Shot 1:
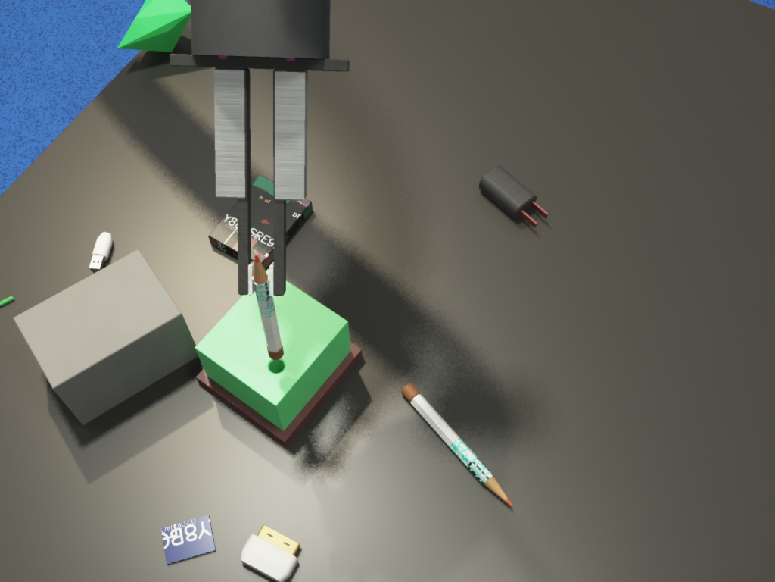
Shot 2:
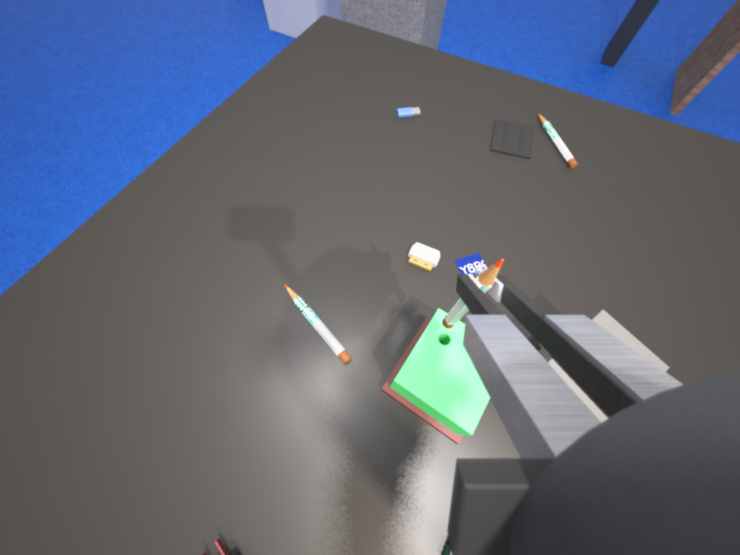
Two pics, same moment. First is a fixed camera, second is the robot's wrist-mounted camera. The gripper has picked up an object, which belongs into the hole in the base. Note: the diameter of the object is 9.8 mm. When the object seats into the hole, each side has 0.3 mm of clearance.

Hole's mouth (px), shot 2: (444, 338)
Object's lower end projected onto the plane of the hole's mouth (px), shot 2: (439, 333)
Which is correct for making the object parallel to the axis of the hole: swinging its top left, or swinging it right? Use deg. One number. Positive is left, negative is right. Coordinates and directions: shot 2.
-1
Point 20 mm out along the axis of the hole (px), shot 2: (450, 332)
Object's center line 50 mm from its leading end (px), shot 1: (267, 313)
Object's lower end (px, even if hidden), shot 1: (276, 353)
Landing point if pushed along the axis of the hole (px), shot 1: (281, 372)
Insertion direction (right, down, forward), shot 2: [-0.01, 0.44, 0.90]
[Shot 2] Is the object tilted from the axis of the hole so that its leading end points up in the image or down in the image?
Up
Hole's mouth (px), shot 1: (276, 365)
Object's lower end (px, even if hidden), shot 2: (447, 323)
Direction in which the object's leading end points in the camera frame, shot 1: [-0.01, 0.53, 0.85]
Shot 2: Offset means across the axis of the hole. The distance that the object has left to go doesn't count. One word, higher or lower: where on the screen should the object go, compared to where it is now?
lower
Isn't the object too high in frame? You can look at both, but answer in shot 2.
Yes
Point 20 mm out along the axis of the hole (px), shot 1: (272, 352)
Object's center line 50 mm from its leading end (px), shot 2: (465, 302)
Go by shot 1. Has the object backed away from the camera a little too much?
No
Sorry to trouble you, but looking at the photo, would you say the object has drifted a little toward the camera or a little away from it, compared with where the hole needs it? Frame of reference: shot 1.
toward
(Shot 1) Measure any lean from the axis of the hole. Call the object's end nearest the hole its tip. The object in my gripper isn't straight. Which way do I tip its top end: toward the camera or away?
Toward the camera.
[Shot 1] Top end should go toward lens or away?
toward
